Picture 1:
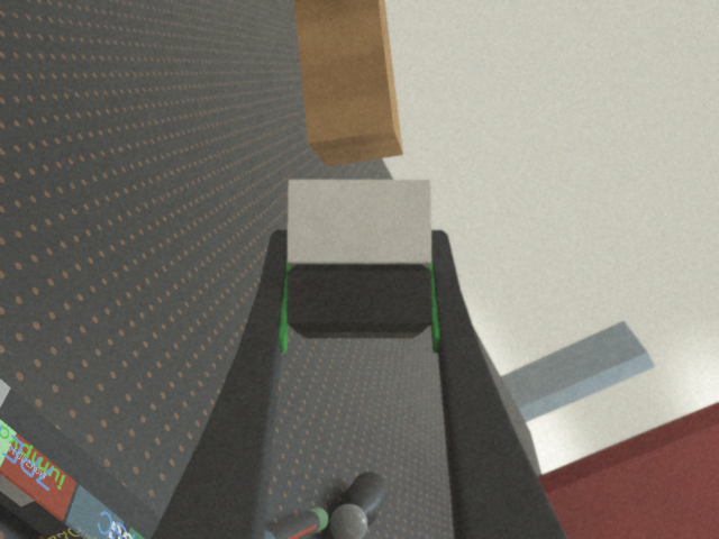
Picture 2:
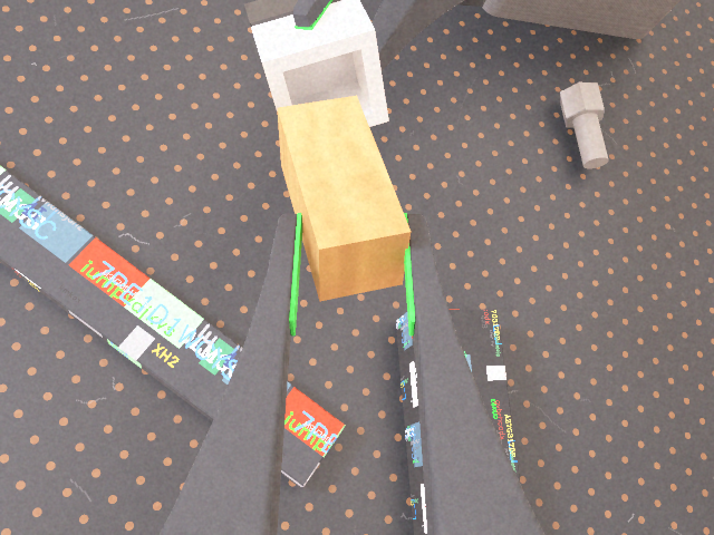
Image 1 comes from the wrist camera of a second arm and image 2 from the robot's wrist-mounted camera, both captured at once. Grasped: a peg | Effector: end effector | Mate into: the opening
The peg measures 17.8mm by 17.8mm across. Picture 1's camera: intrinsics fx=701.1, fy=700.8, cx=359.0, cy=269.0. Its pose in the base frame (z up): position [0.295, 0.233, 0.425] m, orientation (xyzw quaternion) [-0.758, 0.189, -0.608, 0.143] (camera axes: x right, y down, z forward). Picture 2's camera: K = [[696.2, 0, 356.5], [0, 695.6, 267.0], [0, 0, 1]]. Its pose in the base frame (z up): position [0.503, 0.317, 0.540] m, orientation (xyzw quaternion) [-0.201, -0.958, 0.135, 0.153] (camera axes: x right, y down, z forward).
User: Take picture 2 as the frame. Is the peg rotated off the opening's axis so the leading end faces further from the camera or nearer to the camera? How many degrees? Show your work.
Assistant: If it were straight, the peg would be seen about 39° from end-on
It's seen about 45° from end-on
Its back end leans 45 - 39 = 6° further from the camera, so its leading end points nearer to the camera
Answer: Nearer, 6°

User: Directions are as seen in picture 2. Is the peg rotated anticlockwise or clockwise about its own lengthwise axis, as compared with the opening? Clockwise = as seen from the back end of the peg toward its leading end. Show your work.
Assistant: Across its leading end, its midline runs from (279, 137) to (355, 125)
Matched to the opening, that would run from (280, 142) to (355, 120)
So it's rolled about 10° clockwise
Answer: Clockwise
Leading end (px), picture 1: (358, 149)
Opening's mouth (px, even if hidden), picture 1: (359, 196)
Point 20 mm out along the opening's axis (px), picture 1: (359, 103)
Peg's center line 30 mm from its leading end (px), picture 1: (343, 19)
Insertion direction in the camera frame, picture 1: [0.00, 0.99, -0.14]
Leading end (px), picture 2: (317, 131)
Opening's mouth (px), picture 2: (329, 93)
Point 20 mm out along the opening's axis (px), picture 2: (350, 145)
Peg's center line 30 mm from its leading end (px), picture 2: (351, 232)
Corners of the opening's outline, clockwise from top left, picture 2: (282, 72), (361, 49), (372, 113), (300, 134)
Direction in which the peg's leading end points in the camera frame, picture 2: [-0.26, -0.79, 0.55]
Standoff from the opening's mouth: 11.9 mm
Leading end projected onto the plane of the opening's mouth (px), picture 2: (306, 101)
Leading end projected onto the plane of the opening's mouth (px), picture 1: (358, 203)
